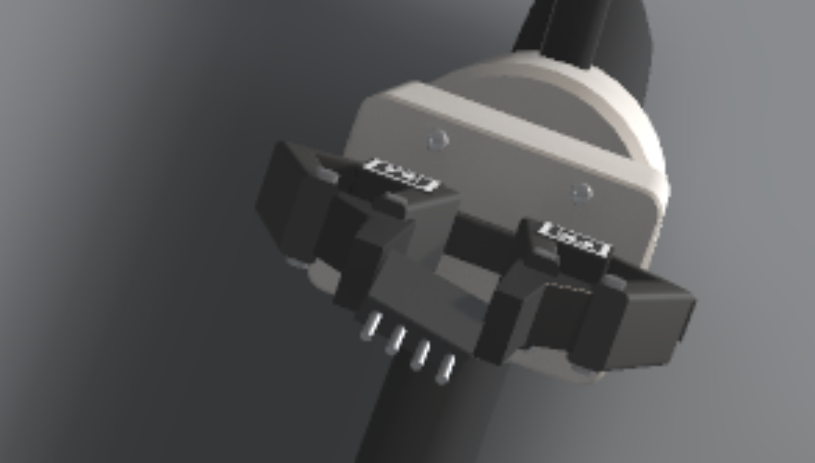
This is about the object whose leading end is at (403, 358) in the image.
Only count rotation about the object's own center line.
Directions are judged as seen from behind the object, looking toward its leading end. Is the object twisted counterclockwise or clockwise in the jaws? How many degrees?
12.7° counterclockwise
